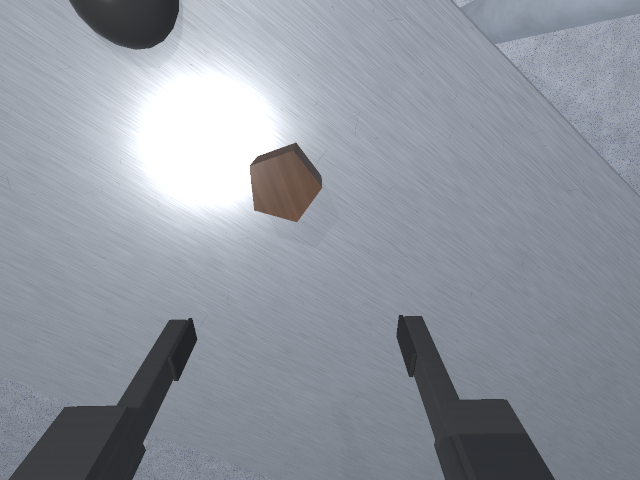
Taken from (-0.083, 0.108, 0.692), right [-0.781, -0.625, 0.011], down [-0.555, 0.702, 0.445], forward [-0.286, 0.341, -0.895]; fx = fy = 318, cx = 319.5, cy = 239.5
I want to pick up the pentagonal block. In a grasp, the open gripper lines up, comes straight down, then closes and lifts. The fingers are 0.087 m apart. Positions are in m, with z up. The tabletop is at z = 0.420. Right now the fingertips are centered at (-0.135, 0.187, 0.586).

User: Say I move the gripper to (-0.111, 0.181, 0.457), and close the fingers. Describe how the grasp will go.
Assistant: The fingers miss it, and close on air.

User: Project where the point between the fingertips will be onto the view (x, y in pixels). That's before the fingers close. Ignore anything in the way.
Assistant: (284, 190)

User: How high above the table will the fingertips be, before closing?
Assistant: 0.037 m

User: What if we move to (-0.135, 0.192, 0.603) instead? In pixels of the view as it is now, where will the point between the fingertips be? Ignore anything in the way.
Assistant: (286, 364)

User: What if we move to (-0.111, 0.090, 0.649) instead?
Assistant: (573, 107)
